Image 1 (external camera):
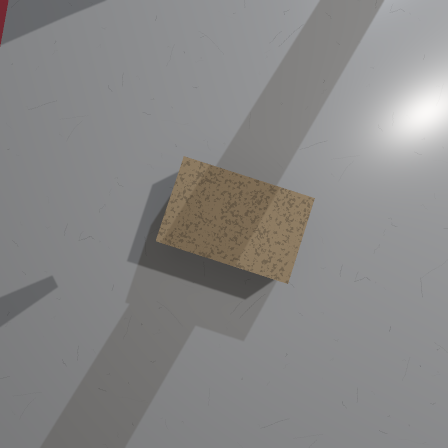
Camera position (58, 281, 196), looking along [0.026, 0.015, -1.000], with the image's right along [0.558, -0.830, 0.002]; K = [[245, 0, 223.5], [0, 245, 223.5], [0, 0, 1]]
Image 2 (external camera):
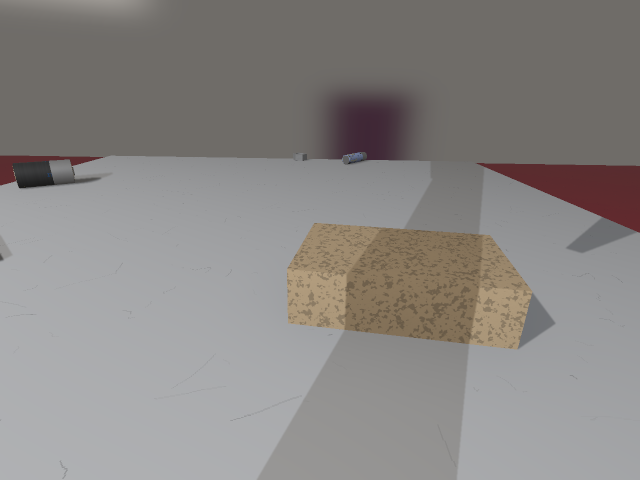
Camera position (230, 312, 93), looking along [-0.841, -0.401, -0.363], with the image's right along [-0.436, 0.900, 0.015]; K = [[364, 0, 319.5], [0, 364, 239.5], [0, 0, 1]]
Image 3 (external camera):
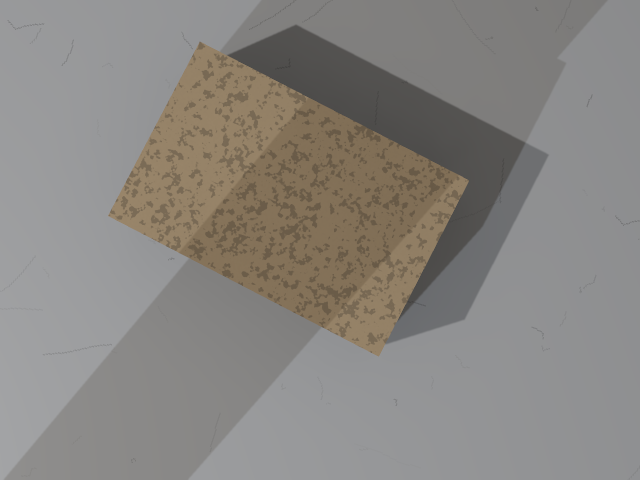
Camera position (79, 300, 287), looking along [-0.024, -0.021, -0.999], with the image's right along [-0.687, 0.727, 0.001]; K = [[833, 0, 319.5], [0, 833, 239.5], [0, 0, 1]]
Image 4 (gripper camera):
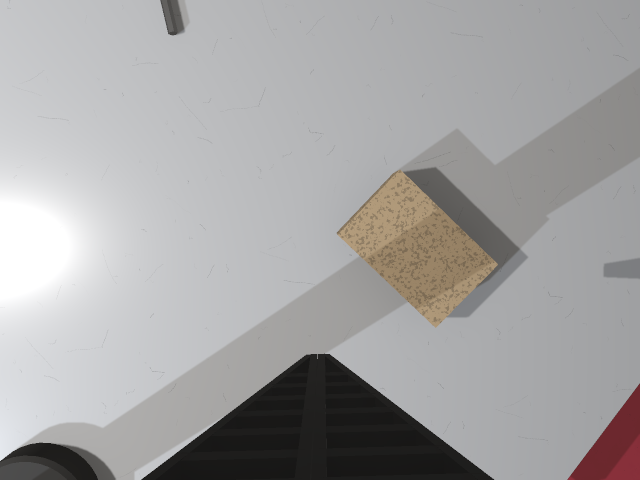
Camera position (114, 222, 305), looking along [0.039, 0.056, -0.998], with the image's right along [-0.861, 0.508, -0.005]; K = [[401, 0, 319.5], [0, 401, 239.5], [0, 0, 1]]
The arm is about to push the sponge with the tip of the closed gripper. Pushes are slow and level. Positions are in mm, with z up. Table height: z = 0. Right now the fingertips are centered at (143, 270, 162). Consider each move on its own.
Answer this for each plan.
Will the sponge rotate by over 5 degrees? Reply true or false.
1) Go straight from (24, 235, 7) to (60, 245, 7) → true
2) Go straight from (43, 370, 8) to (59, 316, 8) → false
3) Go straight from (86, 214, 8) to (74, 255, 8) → false
